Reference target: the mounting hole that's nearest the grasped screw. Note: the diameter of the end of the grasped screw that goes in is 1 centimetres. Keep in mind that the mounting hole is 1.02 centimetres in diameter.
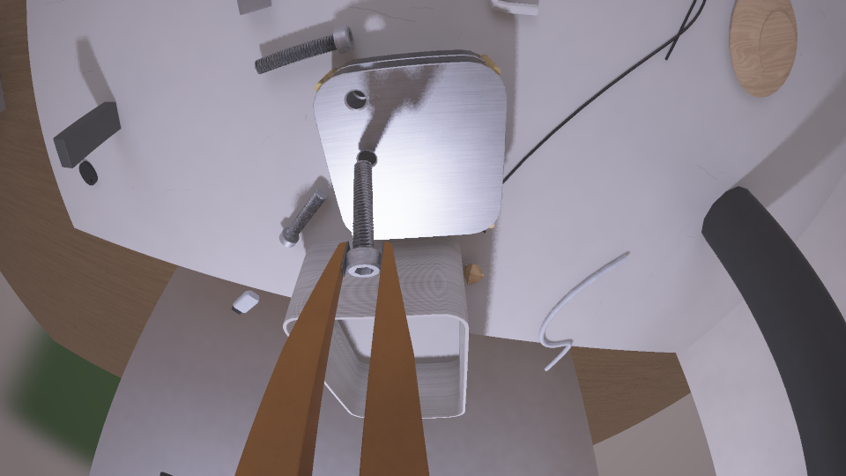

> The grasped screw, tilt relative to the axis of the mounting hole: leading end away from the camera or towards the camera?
Towards

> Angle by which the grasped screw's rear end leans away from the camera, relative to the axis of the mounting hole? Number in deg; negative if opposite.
+15.8

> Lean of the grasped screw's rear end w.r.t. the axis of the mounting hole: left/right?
Right

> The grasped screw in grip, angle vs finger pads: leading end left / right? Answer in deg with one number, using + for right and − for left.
-5.9

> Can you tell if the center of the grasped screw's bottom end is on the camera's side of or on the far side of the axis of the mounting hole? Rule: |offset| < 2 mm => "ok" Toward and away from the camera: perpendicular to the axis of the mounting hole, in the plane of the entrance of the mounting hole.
ok
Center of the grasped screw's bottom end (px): (363, 166)
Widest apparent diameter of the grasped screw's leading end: 18 px
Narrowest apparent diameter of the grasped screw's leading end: 12 px
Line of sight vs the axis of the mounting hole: 29.7 deg
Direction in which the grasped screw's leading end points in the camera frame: [-0.10, -0.87, 0.49]
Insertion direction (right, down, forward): [0.00, -0.67, 0.74]
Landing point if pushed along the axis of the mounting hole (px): (365, 158)
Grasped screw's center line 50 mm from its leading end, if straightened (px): (345, 226)
